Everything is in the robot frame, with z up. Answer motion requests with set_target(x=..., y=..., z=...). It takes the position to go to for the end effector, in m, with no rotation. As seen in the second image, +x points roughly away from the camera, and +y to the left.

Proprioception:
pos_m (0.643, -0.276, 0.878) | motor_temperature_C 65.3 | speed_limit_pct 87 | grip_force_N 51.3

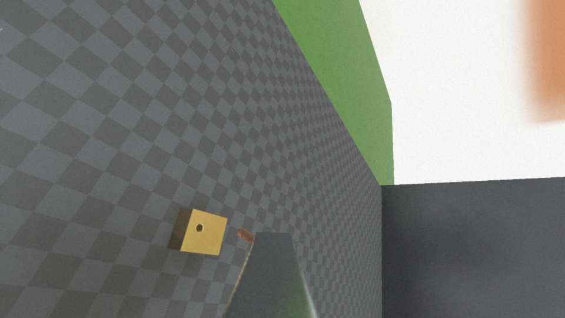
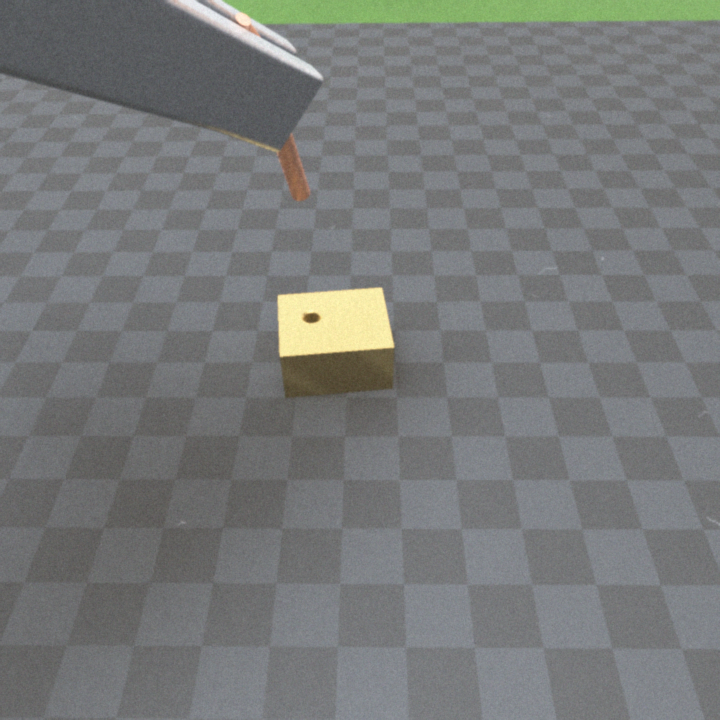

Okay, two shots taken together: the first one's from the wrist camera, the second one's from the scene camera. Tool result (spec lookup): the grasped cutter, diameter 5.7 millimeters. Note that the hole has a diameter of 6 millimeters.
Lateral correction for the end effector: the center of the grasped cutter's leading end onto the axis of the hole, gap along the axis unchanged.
set_target(x=0.642, y=-0.276, z=0.878)
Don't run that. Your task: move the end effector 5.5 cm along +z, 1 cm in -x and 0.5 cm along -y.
set_target(x=0.633, y=-0.281, z=0.933)
